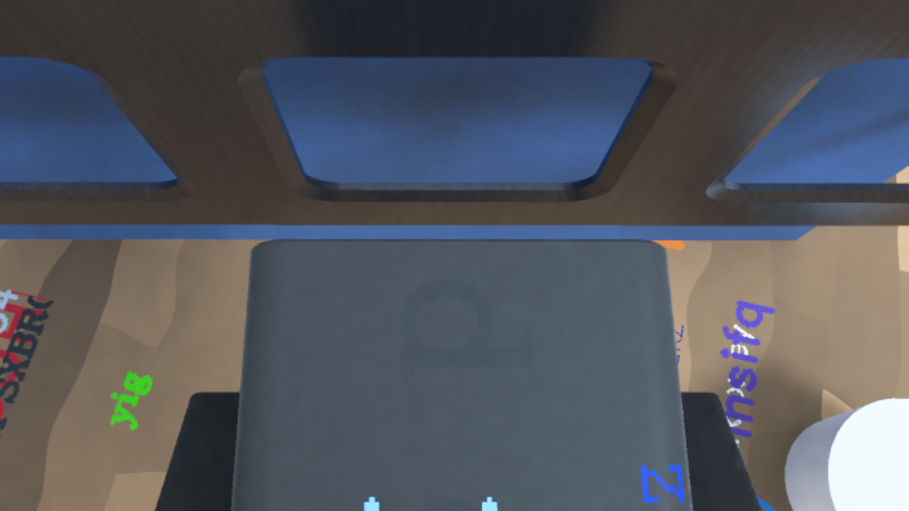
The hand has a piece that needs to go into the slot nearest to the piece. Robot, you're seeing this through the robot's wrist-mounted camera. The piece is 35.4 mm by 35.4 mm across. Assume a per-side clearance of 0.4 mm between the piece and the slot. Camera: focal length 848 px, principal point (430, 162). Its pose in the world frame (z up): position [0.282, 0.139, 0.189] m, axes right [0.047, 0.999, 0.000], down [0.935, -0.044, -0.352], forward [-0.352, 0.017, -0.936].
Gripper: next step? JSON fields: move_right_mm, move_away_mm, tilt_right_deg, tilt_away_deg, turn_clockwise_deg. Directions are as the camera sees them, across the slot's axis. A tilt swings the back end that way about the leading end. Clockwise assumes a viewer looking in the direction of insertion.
{"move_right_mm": 0.1, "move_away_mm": 0.0, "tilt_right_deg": 0, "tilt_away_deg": 0, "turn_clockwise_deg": 0}
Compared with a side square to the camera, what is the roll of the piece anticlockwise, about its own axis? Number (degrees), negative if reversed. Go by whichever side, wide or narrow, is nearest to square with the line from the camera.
-2
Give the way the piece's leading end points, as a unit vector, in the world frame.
[-1.00, 0.05, 0.00]
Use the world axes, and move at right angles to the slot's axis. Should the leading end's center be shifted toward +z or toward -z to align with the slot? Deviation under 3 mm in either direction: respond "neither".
neither
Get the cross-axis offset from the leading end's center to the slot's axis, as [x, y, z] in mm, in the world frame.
[0.0, 0.1, 0.0]
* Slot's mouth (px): (453, 144)
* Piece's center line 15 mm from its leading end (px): (455, 440)
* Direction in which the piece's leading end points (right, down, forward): [0.00, -0.94, 0.35]
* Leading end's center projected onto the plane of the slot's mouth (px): (452, 144)
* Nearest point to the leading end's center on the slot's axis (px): (454, 284)
